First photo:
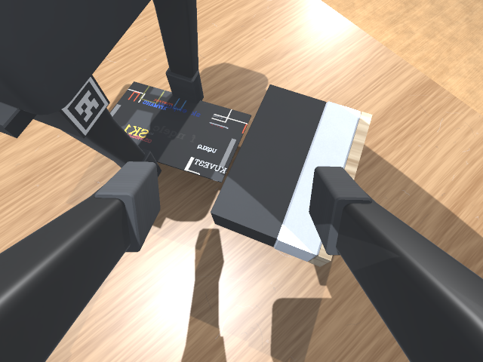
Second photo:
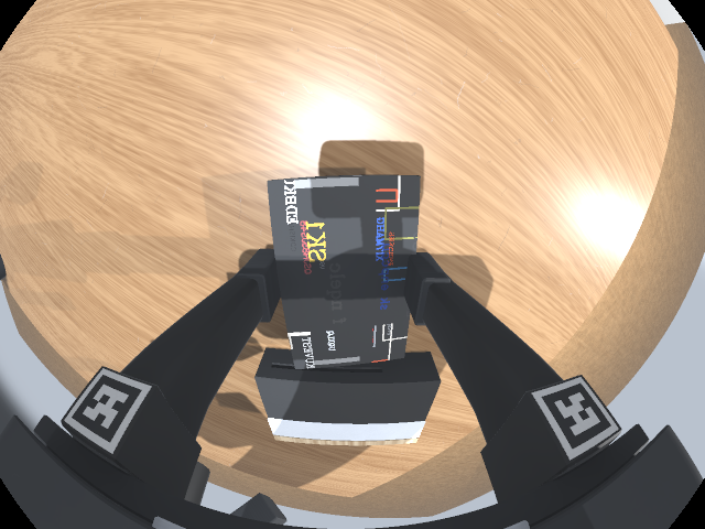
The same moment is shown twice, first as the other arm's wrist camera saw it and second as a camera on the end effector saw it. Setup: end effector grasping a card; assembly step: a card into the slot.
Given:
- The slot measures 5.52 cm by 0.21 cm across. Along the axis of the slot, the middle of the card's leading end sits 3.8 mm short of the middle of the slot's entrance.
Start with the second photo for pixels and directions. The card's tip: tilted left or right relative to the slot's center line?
right
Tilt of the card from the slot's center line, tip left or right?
right
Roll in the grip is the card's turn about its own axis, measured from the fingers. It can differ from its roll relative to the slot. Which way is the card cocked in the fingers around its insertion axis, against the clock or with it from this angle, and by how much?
Against the clock, 6.7°
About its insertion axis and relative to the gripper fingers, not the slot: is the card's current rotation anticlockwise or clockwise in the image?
anticlockwise
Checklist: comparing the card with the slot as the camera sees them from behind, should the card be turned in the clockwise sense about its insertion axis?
Yes
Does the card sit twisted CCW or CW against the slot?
It sits twisted 7.6° CCW.
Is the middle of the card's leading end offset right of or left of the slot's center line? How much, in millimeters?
right, 12.0 mm
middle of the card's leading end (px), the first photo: (237, 146)
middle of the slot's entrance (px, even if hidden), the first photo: (235, 165)
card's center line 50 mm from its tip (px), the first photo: (163, 124)
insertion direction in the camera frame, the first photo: [0.93, 0.34, -0.15]
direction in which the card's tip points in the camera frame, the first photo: [0.95, 0.30, -0.13]
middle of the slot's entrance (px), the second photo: (326, 369)
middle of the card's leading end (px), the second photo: (350, 364)
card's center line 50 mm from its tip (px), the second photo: (348, 271)
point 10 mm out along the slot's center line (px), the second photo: (325, 354)
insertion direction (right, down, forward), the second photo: [-0.03, 0.92, 0.40]
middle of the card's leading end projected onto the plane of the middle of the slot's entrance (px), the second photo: (350, 369)
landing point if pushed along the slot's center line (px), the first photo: (243, 148)
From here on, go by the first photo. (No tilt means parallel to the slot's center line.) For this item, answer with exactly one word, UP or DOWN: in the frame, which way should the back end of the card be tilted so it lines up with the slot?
UP
